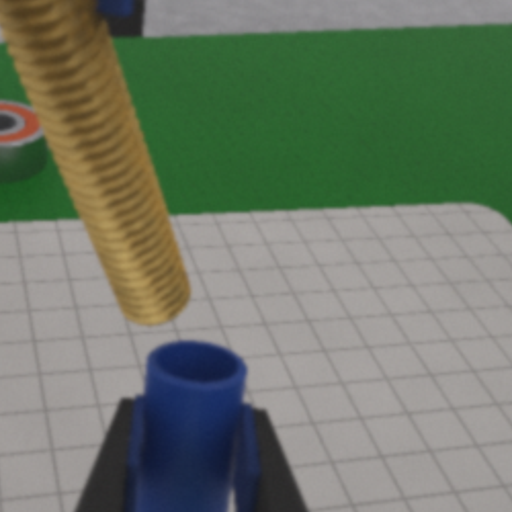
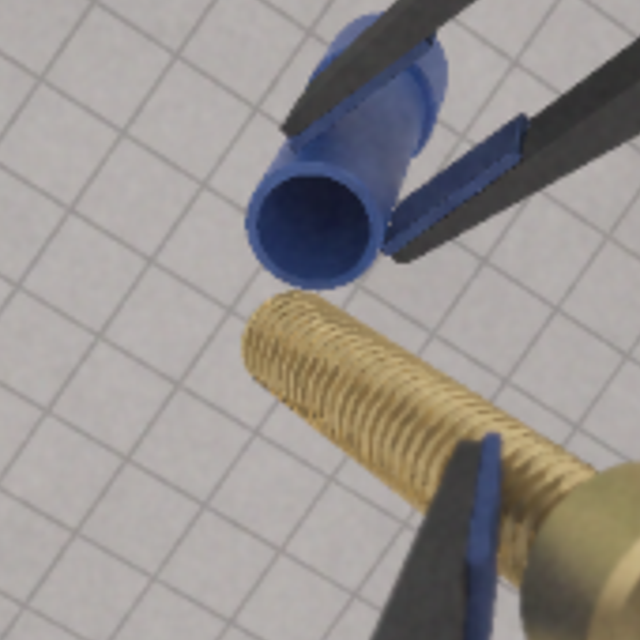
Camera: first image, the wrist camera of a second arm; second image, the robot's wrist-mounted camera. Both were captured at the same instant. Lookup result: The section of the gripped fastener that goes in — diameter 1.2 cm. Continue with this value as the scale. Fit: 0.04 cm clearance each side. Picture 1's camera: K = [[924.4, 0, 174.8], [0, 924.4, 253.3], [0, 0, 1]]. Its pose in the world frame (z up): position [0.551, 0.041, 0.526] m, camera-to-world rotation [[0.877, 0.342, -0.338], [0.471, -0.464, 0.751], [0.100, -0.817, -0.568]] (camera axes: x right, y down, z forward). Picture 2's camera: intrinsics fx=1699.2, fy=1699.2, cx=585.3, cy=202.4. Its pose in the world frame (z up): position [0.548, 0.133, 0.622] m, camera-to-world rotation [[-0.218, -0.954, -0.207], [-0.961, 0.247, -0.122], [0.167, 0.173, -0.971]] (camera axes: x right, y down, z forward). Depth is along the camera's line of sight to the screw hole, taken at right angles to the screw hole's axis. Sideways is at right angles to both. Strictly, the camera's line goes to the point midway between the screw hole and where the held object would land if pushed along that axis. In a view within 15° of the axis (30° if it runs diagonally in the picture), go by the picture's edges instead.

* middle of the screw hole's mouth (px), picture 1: (197, 361)
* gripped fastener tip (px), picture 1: (155, 297)
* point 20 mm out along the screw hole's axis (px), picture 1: (211, 238)
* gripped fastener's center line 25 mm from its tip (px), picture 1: (114, 188)
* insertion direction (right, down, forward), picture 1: [-0.09, 0.93, 0.36]
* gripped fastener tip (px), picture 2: (288, 339)
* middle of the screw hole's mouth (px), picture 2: (313, 228)
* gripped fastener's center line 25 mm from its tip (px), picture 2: (389, 410)
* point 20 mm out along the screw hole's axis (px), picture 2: (281, 296)
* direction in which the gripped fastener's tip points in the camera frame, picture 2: [-0.54, -0.21, 0.82]
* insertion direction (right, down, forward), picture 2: [0.01, -0.33, 0.94]
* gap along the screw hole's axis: 6 mm
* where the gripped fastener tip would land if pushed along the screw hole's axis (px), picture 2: (298, 317)
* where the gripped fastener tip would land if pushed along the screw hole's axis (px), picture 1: (152, 333)

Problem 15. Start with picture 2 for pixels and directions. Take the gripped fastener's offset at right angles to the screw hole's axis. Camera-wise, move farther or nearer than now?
Nearer

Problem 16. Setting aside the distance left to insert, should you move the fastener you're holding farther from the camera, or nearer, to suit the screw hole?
Nearer

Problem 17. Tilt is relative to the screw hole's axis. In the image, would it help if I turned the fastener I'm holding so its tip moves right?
Yes

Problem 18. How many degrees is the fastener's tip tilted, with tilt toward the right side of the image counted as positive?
-28°

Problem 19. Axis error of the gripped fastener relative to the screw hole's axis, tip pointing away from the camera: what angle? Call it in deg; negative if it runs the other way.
20

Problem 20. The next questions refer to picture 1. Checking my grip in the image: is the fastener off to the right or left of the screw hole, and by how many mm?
Left, 7 mm

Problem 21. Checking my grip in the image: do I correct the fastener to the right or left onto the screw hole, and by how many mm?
Right, 7 mm

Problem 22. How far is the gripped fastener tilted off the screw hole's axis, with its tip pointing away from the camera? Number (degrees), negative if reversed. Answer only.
30
